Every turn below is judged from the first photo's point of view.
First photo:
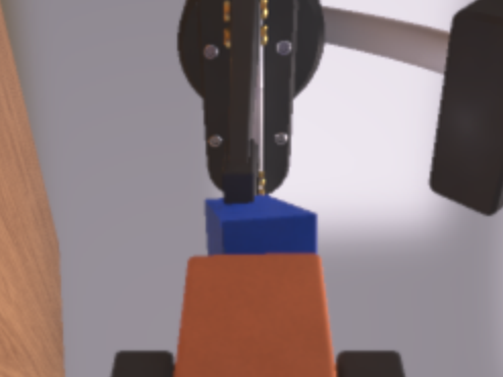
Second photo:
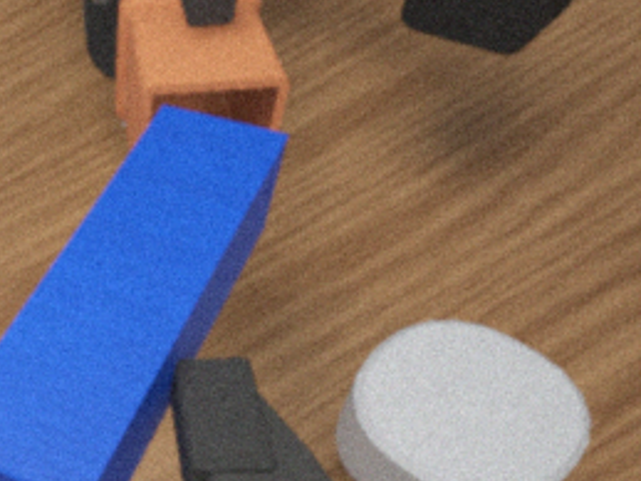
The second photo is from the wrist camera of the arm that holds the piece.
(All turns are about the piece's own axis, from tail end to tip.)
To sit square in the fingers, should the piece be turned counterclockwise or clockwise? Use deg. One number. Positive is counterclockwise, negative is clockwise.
2.3
